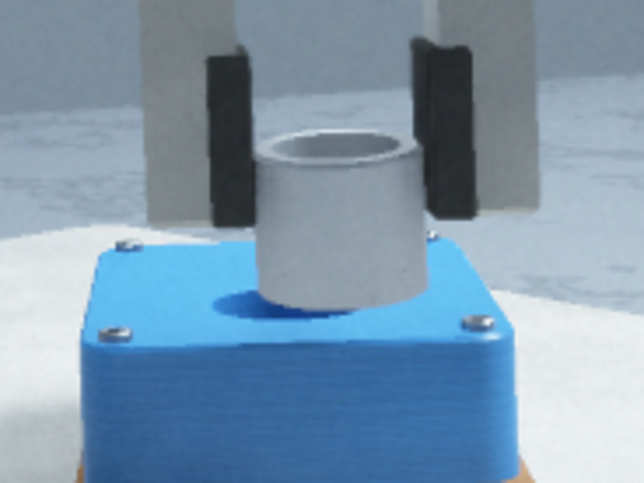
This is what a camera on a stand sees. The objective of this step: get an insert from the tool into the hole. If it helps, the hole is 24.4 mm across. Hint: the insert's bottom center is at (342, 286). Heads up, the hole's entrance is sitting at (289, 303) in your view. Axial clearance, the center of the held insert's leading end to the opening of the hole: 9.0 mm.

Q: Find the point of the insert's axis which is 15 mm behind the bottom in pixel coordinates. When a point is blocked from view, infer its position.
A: (337, 180)
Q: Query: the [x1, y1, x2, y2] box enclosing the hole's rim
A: [211, 287, 369, 320]
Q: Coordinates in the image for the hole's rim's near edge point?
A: (289, 320)
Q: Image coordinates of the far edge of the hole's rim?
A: (290, 287)
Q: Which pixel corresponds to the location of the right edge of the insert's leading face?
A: (428, 283)
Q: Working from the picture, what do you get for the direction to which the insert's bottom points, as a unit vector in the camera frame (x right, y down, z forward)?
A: [0.05, 0.99, 0.09]
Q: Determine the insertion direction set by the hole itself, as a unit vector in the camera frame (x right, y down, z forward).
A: [0.04, 1.00, 0.01]
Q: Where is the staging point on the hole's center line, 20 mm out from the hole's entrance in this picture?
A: (285, 174)
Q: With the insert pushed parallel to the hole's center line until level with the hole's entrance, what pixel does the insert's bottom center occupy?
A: (345, 350)
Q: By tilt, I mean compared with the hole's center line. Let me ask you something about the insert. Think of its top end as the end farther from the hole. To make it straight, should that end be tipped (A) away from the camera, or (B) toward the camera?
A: A
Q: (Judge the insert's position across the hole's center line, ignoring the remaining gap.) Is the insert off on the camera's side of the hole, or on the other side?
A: the camera's side
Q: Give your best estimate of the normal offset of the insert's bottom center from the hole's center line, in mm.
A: 33.4 mm
